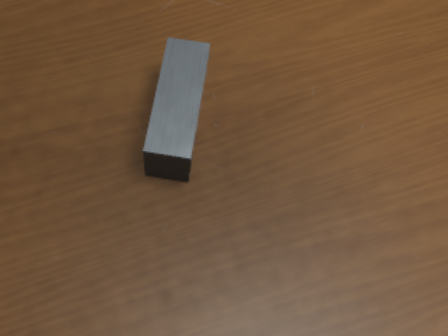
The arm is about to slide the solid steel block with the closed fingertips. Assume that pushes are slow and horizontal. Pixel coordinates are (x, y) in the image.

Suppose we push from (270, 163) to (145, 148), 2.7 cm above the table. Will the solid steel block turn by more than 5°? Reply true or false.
true
